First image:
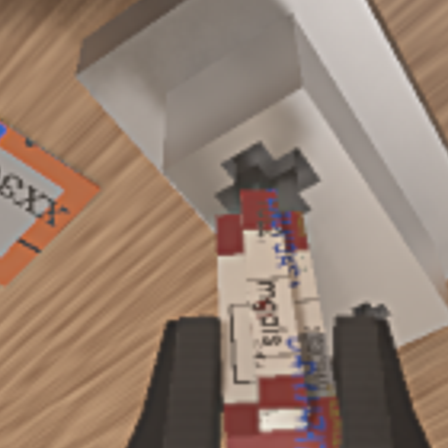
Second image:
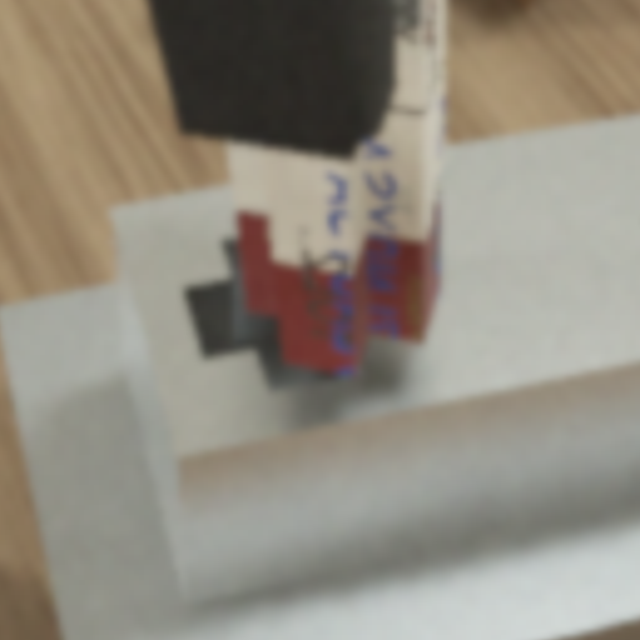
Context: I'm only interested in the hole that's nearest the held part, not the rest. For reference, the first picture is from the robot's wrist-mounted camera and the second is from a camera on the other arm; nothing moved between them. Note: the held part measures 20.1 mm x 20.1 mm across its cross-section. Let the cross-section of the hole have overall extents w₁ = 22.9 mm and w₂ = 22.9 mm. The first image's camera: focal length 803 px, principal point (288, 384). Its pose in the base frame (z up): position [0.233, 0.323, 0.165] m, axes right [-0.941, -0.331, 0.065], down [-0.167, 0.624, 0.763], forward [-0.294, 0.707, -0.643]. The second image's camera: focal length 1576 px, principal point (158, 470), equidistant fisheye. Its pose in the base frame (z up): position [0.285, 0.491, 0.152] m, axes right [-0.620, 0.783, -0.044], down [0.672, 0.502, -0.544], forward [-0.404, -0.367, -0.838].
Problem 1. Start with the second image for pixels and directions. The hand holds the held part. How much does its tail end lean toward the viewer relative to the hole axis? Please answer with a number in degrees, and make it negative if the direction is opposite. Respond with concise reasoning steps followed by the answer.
If it were straight, the held part would be seen about 39° from end-on
It's seen about 42° from end-on
Its tail end leans 42 - 39 = 3° away from the viewer, so its tip points toward the viewer
So: -3
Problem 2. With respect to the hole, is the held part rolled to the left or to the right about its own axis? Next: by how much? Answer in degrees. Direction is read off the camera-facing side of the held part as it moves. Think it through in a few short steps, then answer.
Across its tip, its midline runs from (257, 284) to (432, 317)
Matched to the hole, that would run from (256, 321) to (430, 280)
So it's rolled about 32° to the left
So: 32 degrees left
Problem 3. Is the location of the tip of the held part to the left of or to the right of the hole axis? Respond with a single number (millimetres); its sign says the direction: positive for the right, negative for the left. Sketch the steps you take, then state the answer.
Tip at (343, 300), hole at (288, 304)
Gap along the axis ≈ 5.9 mm
Pushed straight in, it lands at (341, 333)
Its miss has a component of 54.0 px to the right
Scale that way ≈ 8.77 px/mm
Offset = 54.0 / 8.77 = 6.2 mm
So: 6.2
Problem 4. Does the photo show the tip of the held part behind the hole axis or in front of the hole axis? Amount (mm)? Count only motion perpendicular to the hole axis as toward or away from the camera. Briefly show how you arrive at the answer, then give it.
The second image: tip at (343, 300), hole at (288, 304)
The first image: tip at (259, 228), hole at (267, 187)
Let g be the gap along the axis, d the offset away from the second image's camera, and s the offset to the right in the second image
s ≈ 6.2 mm
In the second image it looks 0.6 mm out along the axis: 0.63 g + 0.78 d - 0.02 s = 0.6
In the first image it looks -2.7 mm across the axis (right is positive): 0.98 d + 0.18 s = -2.7
Solving: g = 6.0 mm, d = -3.9 mm
So: 3.9 mm in front
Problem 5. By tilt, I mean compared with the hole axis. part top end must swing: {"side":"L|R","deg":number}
{"side":"R","deg":5}
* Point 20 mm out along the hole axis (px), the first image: (272, 244)
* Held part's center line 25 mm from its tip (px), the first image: (266, 294)
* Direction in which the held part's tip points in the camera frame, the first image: [-0.09, -0.70, 0.71]
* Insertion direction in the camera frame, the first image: [-0.07, -0.76, 0.64]
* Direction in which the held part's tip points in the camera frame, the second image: [0.12, 0.58, 0.80]
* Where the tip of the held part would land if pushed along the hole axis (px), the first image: (258, 212)
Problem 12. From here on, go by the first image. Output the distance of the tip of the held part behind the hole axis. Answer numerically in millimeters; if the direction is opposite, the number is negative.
6.8
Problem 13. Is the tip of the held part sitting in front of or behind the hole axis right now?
Behind
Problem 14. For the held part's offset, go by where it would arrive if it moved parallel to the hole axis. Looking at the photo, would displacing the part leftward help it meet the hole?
No
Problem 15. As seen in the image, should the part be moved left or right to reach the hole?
Right
